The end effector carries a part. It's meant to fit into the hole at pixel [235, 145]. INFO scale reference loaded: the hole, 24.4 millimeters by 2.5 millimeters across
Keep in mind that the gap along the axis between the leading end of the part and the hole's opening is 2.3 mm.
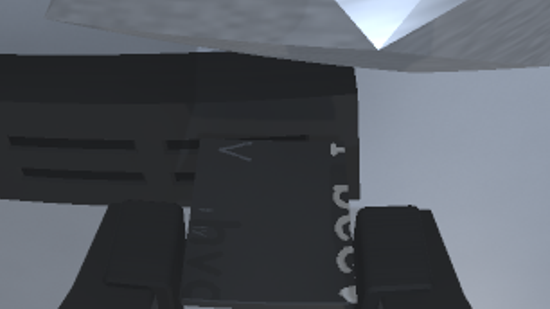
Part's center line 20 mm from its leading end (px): (269, 239)
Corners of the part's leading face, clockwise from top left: (200, 137), (343, 140), (342, 148), (200, 145)
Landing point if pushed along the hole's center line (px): (272, 134)
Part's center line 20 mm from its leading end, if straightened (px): (269, 236)

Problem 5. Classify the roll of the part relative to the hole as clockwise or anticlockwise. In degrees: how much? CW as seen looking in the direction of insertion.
6 degrees clockwise

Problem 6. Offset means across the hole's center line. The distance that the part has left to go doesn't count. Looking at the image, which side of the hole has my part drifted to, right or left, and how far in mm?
Right, 6.2 mm

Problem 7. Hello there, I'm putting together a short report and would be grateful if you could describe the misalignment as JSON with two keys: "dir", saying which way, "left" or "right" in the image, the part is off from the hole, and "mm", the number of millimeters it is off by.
{"dir": "right", "mm": 6.2}

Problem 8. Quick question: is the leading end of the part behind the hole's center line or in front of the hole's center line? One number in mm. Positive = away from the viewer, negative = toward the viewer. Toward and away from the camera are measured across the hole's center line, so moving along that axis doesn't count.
-3.2

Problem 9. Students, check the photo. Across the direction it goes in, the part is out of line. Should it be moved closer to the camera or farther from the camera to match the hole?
Farther

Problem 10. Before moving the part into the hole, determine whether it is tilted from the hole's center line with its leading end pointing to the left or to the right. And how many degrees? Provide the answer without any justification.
0 degrees

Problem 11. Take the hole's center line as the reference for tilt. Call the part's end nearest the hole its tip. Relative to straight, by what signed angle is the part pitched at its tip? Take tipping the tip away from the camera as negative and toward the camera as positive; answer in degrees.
+2°
